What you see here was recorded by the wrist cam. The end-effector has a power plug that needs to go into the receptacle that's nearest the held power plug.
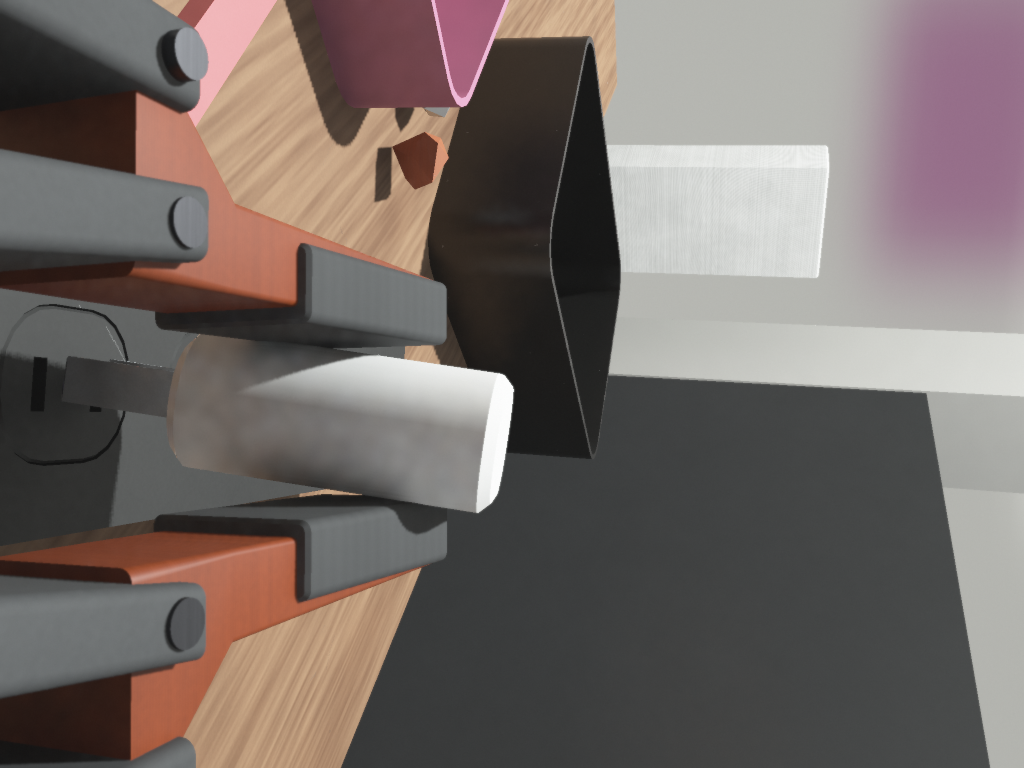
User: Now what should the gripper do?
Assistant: Swing the power plug's rear end 5° toward the top of the picture and 11° toward the viewer, pivoting on its tip. Move the power plug 1 mm toward the bottom of the picture. Then push it straight in.

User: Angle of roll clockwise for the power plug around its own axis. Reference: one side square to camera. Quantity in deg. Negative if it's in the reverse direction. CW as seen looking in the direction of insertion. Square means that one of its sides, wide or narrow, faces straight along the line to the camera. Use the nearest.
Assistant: -3
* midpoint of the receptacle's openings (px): (69, 385)
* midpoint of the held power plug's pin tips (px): (86, 379)
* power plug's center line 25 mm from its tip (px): (255, 404)
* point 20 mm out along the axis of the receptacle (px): (193, 393)
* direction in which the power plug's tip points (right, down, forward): [-0.99, -0.15, 0.05]
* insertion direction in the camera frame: [-0.97, -0.06, 0.24]
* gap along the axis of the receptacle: 3 mm
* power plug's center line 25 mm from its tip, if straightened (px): (244, 389)
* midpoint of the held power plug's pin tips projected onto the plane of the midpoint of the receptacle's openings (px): (69, 377)
